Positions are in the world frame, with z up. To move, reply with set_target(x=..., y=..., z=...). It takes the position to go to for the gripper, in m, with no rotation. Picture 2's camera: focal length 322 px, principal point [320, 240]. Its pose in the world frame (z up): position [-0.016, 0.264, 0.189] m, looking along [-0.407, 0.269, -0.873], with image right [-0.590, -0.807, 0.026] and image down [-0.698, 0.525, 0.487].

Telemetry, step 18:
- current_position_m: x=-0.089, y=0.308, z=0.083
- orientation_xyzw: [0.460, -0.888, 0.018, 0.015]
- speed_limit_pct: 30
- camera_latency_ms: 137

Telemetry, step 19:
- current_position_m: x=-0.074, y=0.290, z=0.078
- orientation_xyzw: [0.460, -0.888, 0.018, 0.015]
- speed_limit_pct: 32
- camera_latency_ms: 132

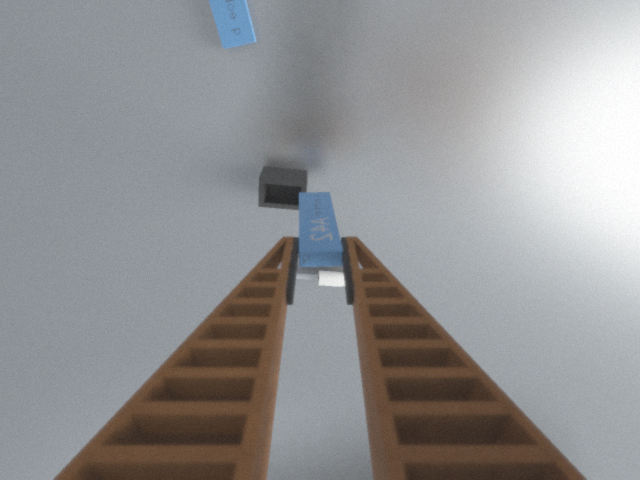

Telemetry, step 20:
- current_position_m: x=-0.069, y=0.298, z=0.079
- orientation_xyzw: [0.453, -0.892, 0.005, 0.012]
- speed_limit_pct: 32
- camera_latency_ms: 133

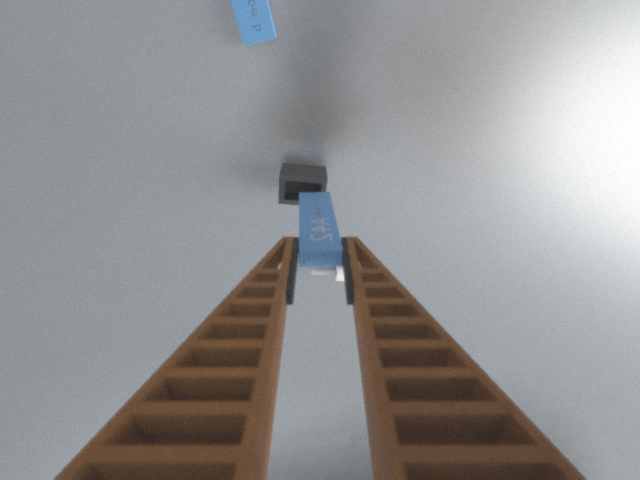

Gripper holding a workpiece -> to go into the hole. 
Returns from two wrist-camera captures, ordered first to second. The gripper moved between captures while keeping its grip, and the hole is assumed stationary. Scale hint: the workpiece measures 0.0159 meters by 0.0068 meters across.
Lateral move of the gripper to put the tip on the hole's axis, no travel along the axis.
set_target(x=-0.065, y=0.303, z=0.079)

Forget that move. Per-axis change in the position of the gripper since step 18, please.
x=0.020, y=-0.010, z=-0.004
